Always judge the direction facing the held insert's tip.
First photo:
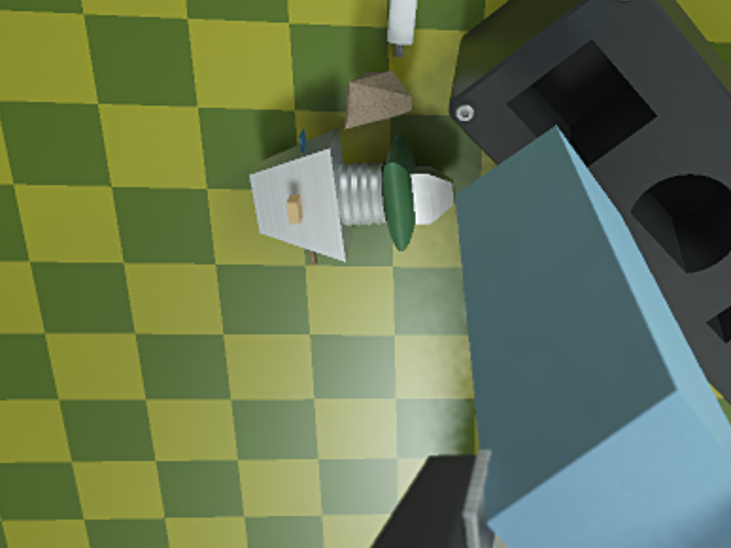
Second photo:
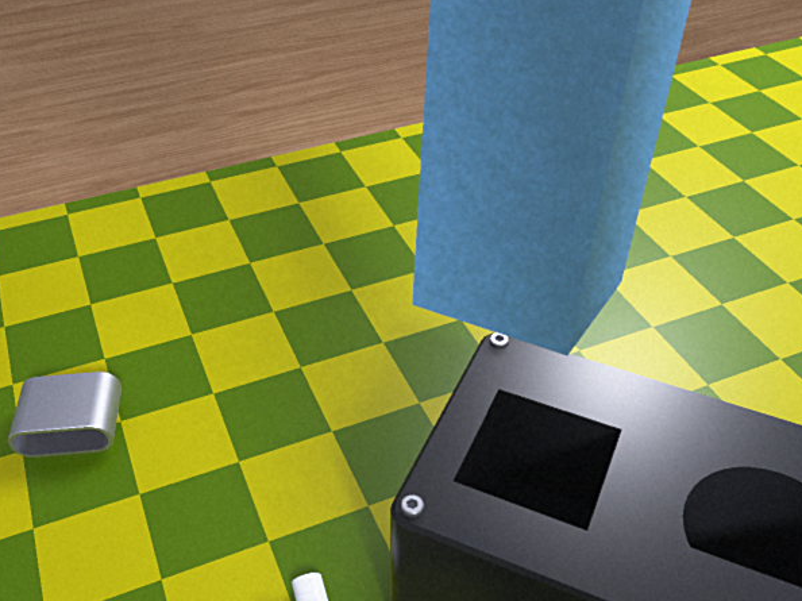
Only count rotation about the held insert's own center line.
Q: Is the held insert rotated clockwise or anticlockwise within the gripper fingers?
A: clockwise
